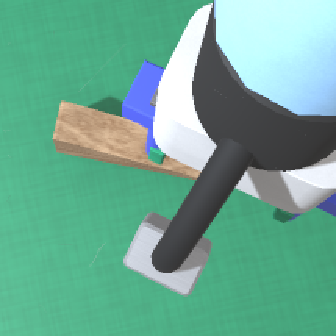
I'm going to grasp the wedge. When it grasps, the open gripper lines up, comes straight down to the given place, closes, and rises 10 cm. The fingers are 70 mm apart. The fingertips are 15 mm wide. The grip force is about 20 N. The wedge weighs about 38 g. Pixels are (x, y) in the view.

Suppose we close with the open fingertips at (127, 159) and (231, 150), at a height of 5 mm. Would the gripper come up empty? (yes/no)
yes
